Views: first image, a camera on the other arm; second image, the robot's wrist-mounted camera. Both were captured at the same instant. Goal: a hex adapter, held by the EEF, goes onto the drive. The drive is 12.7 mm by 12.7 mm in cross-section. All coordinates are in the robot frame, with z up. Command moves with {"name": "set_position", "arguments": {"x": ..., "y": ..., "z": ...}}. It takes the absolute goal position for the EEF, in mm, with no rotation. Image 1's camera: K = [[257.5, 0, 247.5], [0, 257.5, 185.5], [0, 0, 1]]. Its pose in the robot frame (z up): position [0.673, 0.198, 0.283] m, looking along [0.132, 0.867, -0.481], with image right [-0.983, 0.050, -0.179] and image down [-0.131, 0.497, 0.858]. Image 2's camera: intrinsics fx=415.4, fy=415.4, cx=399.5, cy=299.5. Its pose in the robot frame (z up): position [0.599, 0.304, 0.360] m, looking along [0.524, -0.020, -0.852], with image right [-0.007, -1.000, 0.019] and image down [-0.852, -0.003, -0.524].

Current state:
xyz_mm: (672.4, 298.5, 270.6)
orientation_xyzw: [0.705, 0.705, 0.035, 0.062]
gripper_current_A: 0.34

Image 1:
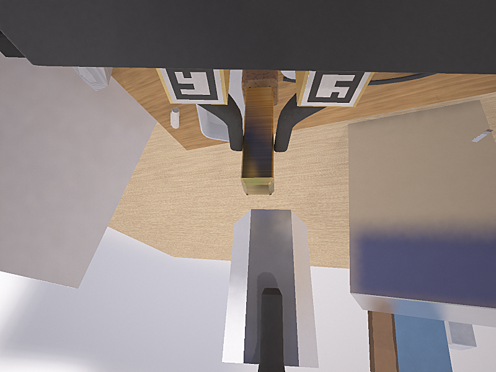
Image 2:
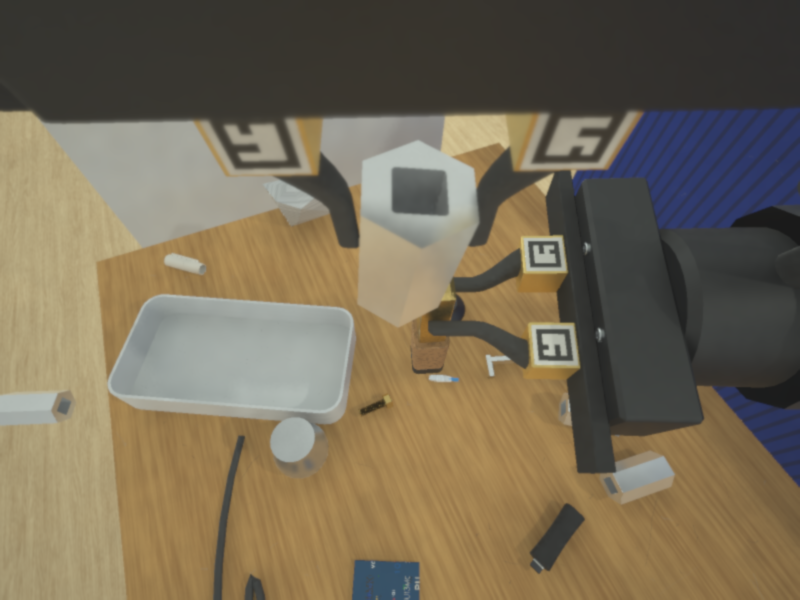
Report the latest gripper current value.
0.34 A
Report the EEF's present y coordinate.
298.5
